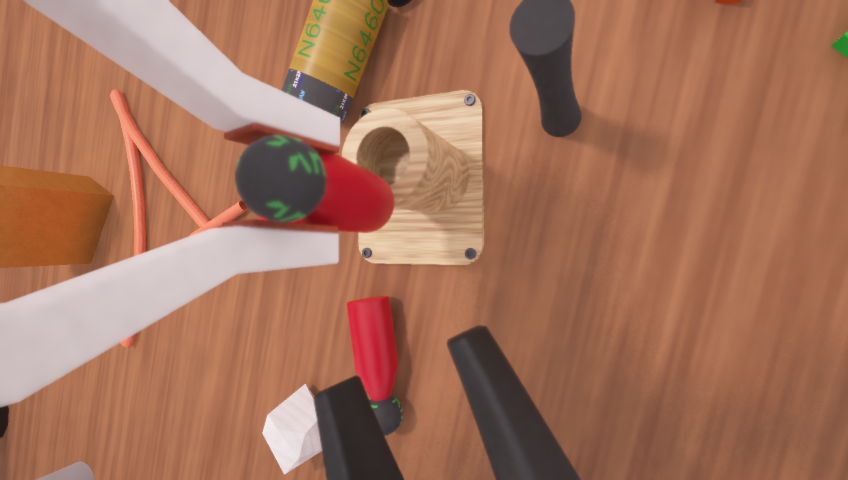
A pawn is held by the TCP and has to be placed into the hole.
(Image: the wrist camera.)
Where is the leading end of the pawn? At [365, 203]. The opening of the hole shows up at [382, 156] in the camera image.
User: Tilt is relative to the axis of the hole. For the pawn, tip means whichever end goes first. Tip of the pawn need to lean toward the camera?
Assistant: Yes

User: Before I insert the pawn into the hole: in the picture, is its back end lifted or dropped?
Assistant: Lifted
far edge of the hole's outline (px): [357, 150]
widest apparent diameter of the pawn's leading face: 57 px
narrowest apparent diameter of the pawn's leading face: 54 px
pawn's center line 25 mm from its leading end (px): [338, 195]
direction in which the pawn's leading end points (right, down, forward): [0.19, 0.01, 0.98]
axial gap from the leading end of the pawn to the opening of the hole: 3.4 mm
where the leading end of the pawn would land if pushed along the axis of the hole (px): [370, 204]
